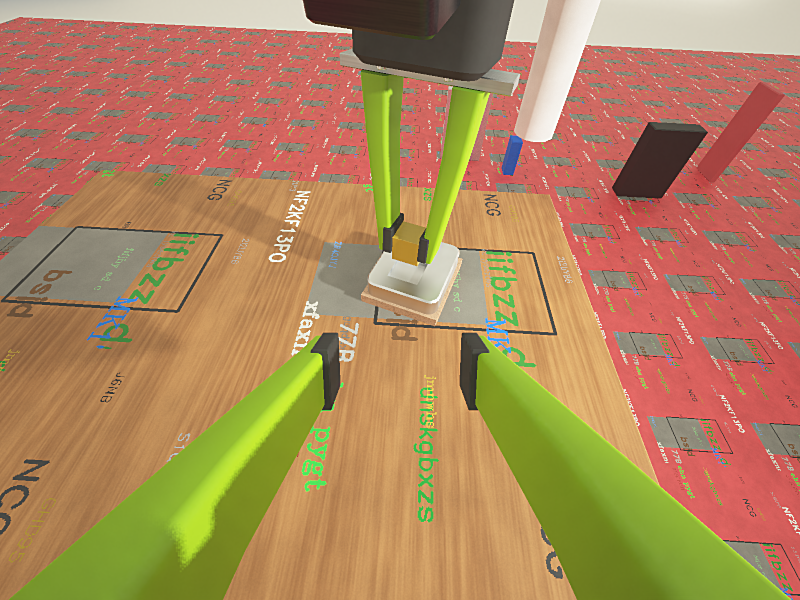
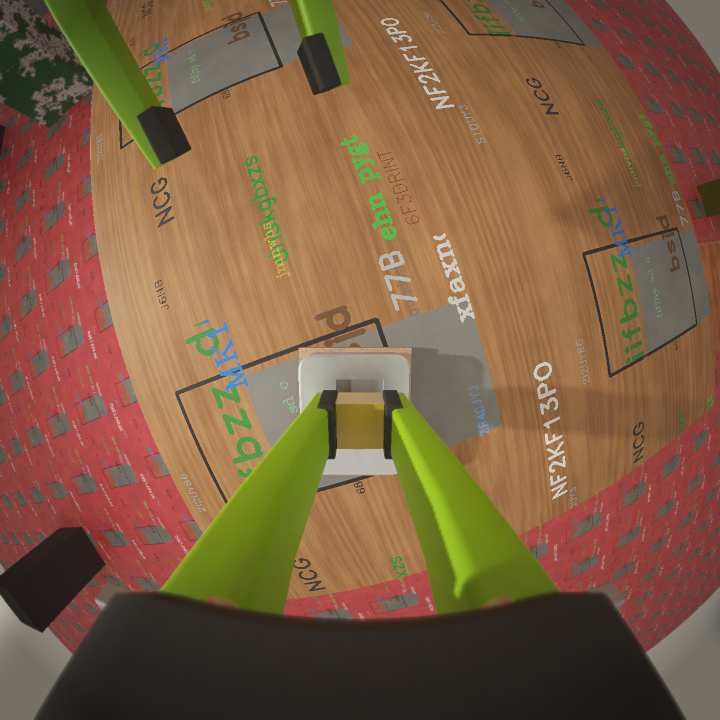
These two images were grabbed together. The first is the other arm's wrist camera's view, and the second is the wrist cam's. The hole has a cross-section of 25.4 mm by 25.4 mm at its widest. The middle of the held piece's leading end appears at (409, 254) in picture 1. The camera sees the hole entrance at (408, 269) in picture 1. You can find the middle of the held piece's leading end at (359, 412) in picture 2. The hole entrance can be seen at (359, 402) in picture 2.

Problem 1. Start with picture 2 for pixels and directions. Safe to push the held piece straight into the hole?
Yes. It's lined up and straight, so push it straight in.
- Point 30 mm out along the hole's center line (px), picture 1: (409, 241)
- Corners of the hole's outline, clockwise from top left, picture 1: (399, 255), (428, 263), (417, 285), (387, 275)
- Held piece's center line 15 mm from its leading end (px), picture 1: (410, 239)
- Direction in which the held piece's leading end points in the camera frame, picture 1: [-0.03, 0.64, 0.77]
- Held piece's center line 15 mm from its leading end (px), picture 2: (360, 422)
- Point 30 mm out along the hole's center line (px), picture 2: (359, 419)
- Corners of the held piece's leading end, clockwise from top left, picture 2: (338, 392), (381, 392), (380, 432), (339, 432)
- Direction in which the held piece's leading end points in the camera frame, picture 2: [0.00, -0.12, 0.99]
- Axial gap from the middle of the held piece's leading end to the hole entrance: 16 mm
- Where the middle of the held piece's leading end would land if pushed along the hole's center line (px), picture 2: (359, 404)
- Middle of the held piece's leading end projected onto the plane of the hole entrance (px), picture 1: (408, 268)
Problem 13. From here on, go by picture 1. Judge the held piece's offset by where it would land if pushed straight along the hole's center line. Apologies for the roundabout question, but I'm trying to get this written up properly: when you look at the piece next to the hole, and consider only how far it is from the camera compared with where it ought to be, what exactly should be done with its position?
Move it closer to the camera
